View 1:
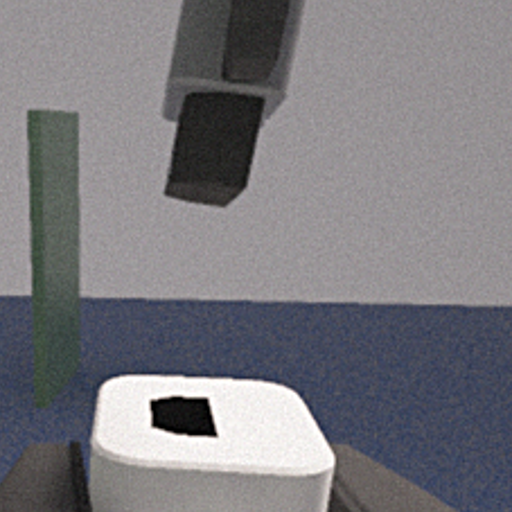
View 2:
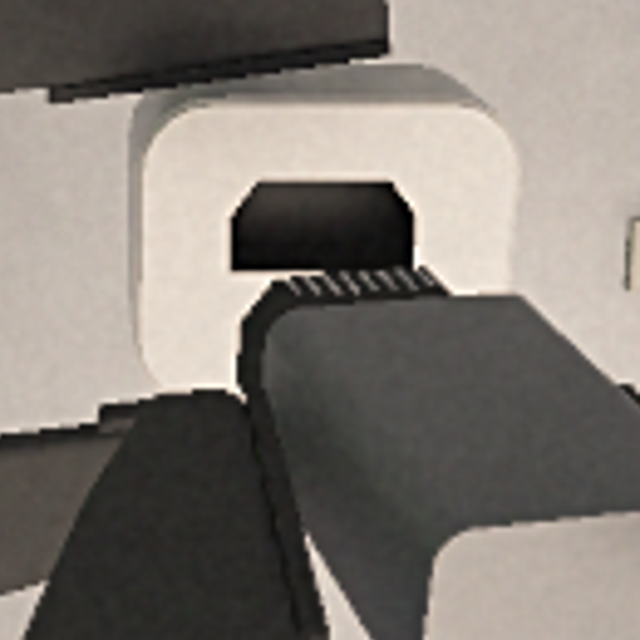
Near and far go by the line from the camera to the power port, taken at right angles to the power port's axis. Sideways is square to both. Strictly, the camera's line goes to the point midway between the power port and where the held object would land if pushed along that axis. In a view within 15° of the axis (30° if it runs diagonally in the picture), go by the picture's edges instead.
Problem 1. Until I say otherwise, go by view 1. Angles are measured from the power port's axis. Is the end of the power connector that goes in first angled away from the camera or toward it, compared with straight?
toward
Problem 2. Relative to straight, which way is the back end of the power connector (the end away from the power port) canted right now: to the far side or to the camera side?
Far side
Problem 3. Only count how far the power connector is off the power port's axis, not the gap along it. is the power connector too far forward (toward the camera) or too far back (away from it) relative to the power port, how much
too far forward, 2.5 mm
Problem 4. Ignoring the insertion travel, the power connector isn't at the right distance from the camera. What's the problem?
It's too close to the camera.
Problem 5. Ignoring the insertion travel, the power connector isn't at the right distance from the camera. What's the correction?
Move it farther from the camera.
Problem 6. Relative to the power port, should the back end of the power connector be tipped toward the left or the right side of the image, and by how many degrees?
Toward the left side, 7 degrees
